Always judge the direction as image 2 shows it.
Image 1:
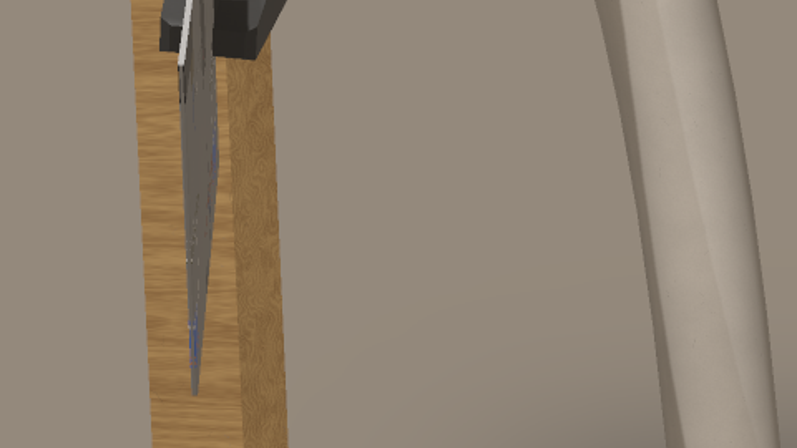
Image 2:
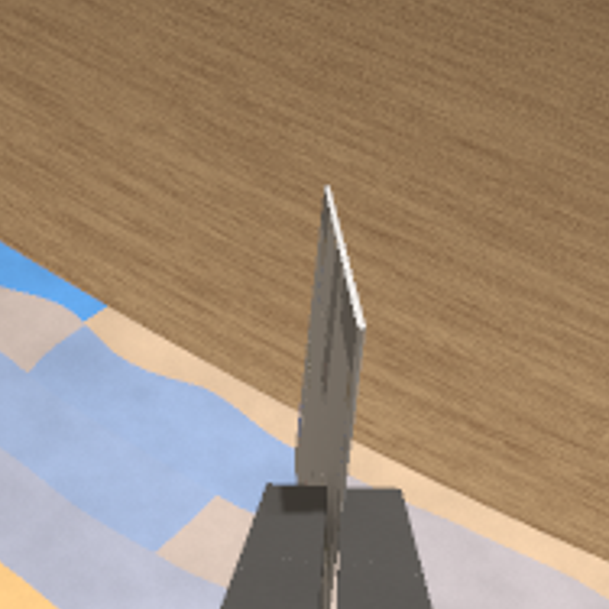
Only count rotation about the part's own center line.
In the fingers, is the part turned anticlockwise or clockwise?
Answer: clockwise
